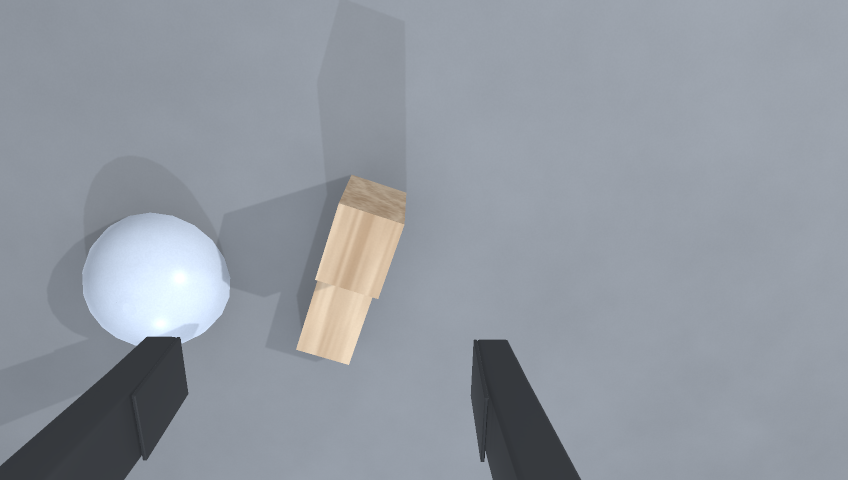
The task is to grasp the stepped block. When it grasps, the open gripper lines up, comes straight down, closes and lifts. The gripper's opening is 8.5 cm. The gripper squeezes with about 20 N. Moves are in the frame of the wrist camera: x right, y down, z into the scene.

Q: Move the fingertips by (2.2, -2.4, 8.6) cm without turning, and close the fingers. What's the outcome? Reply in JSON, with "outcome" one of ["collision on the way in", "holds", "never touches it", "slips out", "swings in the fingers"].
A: {"outcome": "holds"}

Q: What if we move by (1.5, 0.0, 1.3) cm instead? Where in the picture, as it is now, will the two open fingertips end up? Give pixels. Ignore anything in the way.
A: (247, 357) and (514, 359)

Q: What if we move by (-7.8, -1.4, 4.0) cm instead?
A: (16, 302) and (250, 305)

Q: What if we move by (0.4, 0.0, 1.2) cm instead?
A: (213, 357) and (482, 359)

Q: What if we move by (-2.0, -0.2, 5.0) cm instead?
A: (186, 331) and (409, 333)

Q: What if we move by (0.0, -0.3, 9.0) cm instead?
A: (267, 315) and (455, 316)

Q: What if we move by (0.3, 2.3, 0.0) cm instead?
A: (195, 442) and (482, 443)

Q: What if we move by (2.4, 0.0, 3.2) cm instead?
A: (292, 345) and (533, 347)
